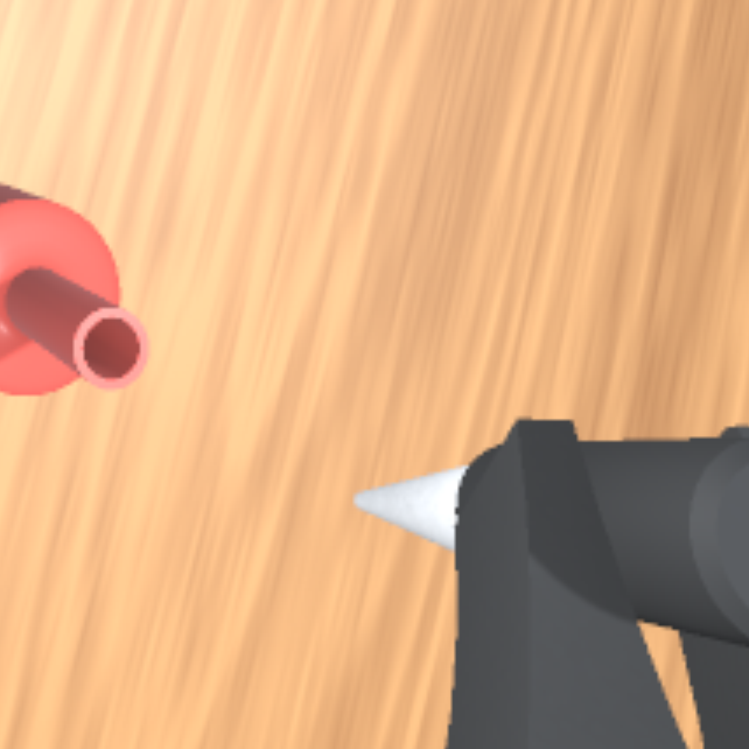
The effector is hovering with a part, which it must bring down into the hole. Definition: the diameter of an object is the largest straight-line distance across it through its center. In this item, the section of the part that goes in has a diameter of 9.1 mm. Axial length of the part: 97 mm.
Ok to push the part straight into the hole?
Not yet. Swing the part's rear end 10° to the right and 13° toward the bottom of the picture, pivoting on its tip. Move the part 0.0030 m to the left and 0.0010 m toward the top of the picture. Then push it straight in.
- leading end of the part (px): [362, 500]
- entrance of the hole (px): [111, 348]
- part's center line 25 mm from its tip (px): [425, 507]
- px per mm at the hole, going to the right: 5.8
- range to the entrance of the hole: 27.6 cm
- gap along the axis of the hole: 0.0892 m
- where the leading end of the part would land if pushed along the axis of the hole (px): [128, 354]
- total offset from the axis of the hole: 0.0031 m
